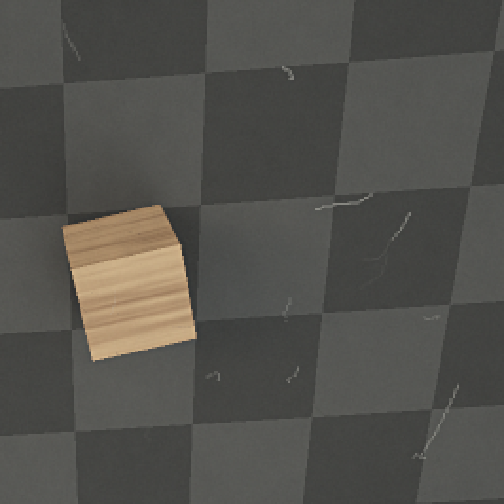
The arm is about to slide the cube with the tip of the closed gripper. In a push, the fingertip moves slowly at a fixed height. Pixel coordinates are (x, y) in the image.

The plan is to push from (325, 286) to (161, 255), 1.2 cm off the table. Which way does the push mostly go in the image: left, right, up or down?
left

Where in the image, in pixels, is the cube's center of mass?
(126, 280)

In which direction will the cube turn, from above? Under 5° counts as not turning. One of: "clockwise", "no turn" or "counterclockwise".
counterclockwise
